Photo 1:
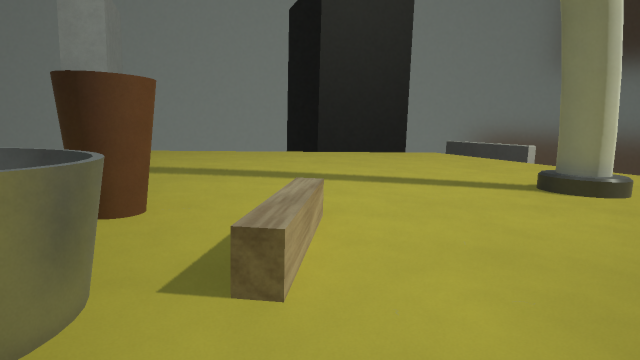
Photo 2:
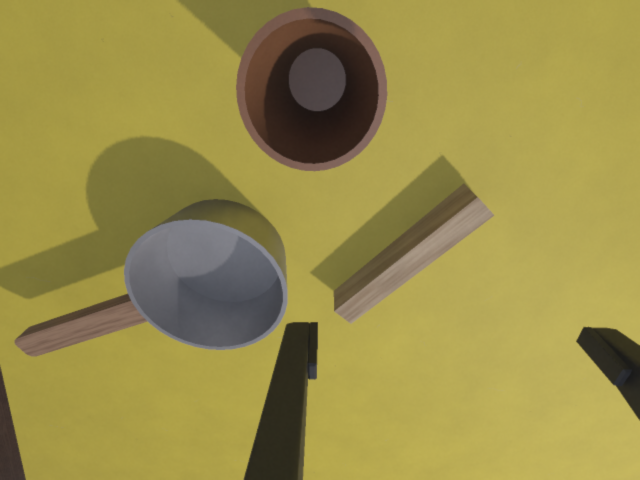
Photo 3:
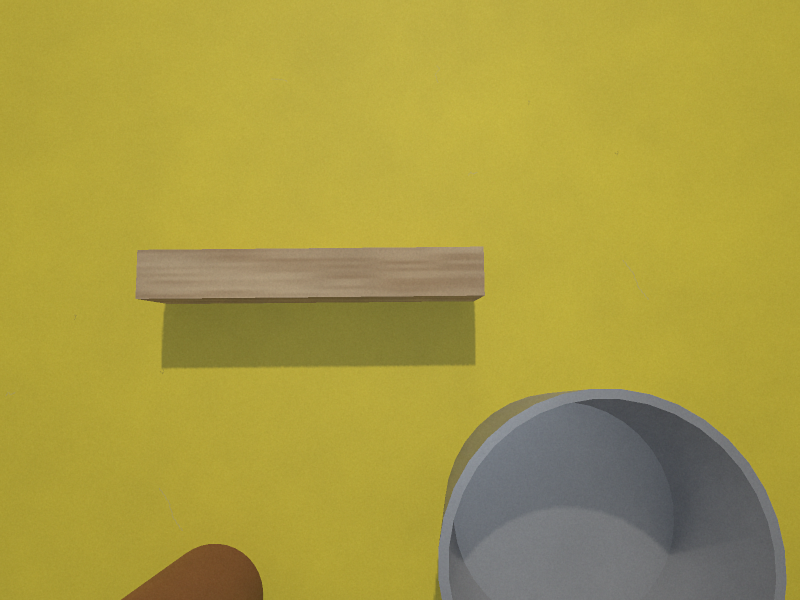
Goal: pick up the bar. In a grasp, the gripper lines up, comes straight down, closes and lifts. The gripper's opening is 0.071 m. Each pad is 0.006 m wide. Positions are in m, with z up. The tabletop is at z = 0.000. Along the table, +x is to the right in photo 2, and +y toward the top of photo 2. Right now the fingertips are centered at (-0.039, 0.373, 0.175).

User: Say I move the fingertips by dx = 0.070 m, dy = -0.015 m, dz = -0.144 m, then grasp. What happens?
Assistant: The fingers miss it, and close on air.
